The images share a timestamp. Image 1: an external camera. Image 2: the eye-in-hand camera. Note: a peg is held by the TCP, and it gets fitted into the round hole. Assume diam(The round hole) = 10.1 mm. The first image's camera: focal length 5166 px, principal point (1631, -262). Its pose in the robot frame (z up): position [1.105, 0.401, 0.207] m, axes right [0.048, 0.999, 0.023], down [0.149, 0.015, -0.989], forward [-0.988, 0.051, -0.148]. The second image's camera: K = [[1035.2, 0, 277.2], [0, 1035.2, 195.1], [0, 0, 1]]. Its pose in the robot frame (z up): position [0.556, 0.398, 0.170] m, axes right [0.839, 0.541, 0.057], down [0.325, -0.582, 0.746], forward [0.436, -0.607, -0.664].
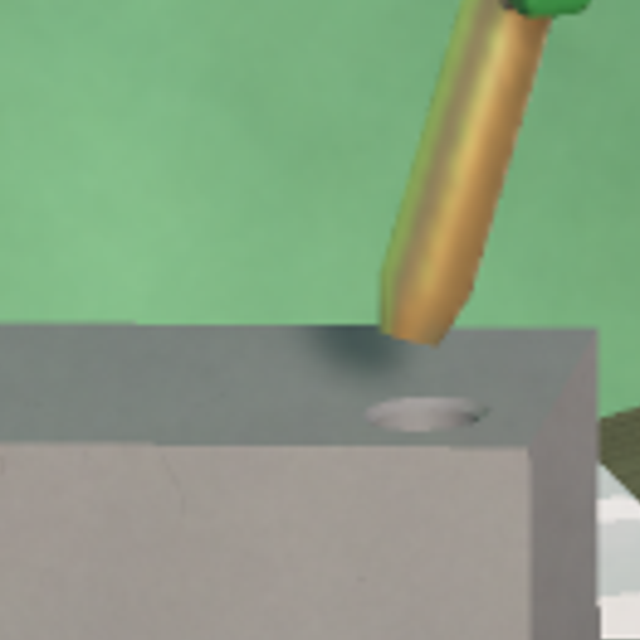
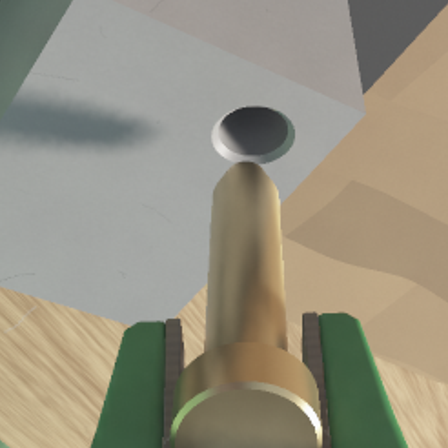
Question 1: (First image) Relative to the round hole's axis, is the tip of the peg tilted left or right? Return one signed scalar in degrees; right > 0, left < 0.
-17

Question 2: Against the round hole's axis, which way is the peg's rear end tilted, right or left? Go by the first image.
right

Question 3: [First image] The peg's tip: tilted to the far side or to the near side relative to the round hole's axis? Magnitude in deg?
near side, 9 degrees

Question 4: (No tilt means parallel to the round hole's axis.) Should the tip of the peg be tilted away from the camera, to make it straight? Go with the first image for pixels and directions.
Yes

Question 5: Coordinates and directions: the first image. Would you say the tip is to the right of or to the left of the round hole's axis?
left

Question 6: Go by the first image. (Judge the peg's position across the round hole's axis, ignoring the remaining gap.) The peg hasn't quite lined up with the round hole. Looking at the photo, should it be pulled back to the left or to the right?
It should be pulled back to the right.
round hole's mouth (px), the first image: (426, 413)
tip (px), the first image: (409, 337)
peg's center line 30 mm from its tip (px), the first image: (497, 40)
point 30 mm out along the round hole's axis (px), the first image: (422, 112)
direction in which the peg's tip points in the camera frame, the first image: [-0.27, 0.96, -0.07]
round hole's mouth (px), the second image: (253, 136)
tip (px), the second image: (245, 179)
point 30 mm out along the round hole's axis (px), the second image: (263, 307)
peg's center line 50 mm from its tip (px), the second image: (246, 426)
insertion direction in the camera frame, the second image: [-0.06, -0.75, 0.66]
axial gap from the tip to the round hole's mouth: 7.4 mm
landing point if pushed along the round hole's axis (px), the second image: (243, 142)
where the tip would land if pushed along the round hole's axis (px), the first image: (410, 411)

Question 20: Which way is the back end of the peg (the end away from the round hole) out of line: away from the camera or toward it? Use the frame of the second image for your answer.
Toward it
